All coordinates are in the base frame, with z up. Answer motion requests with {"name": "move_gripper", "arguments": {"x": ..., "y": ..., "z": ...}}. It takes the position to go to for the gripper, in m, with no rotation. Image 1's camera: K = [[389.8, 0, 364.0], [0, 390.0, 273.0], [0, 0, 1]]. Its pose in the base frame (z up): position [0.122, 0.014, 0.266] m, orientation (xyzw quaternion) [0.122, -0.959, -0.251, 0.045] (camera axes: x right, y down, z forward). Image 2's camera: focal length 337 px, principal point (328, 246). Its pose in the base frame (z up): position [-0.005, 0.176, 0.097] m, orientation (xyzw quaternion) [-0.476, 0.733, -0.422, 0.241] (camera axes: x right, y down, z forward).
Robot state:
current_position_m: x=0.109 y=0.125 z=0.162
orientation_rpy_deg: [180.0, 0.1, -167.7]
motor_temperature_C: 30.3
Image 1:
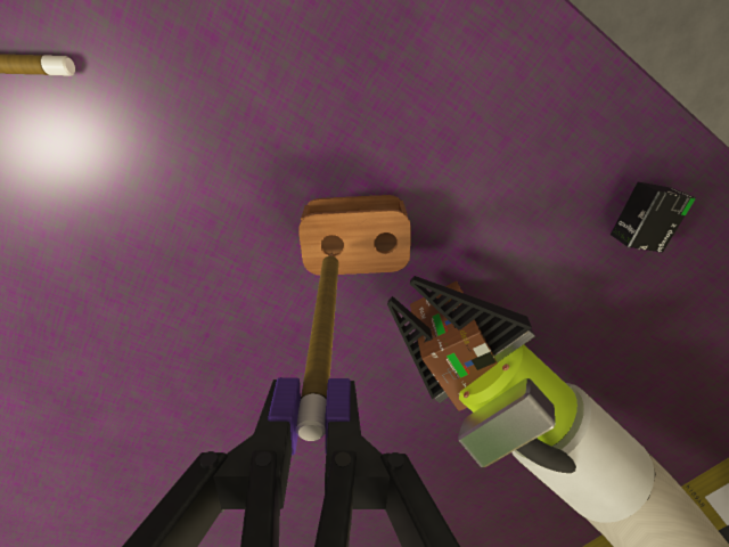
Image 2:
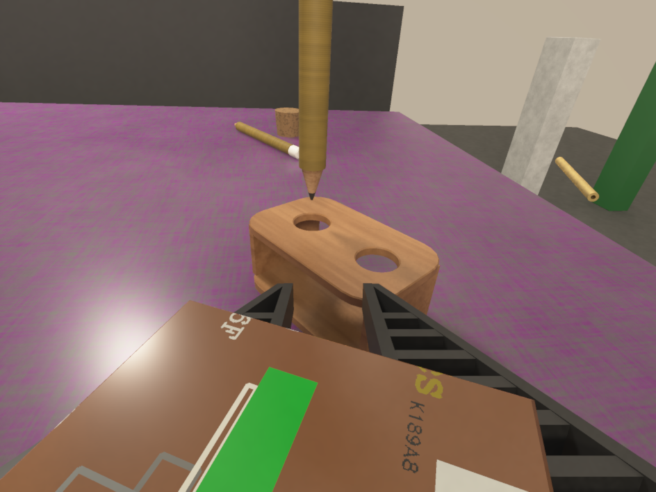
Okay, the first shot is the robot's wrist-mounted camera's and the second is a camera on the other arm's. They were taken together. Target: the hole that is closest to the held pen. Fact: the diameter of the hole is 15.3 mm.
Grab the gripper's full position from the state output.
x=0.109 y=0.125 z=0.162
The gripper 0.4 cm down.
{"name": "move_gripper", "arguments": {"x": 0.109, "y": 0.125, "z": 0.158}}
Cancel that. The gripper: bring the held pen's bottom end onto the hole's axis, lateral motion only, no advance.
{"name": "move_gripper", "arguments": {"x": 0.109, "y": 0.125, "z": 0.162}}
